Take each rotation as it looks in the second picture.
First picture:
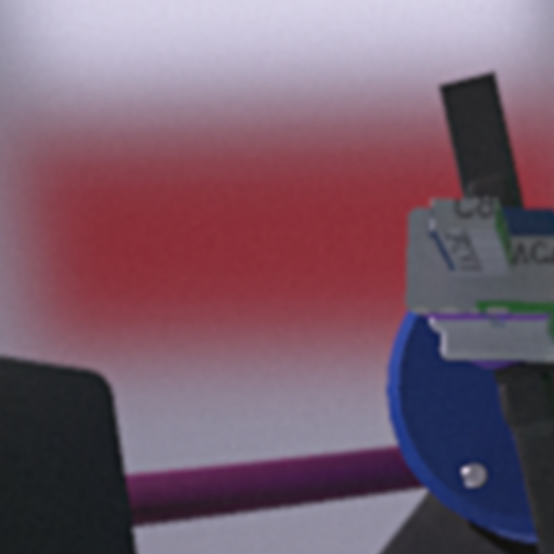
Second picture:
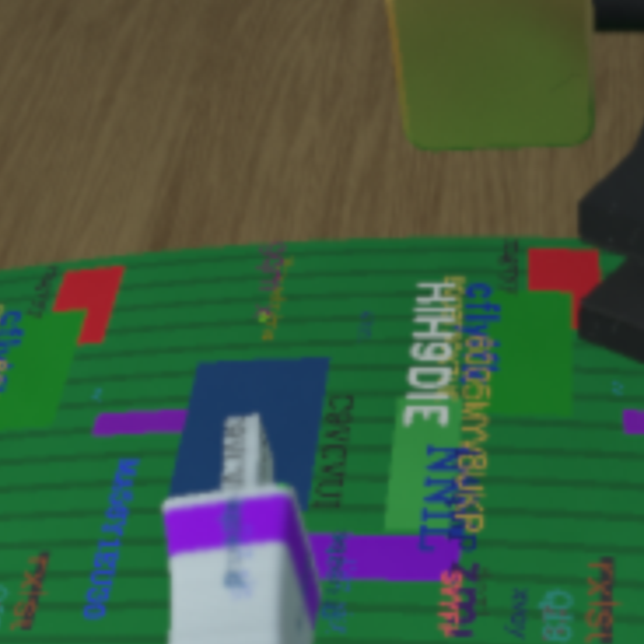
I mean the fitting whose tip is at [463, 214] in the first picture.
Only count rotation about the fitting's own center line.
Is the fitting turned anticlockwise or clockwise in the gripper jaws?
anticlockwise

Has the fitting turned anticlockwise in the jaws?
yes
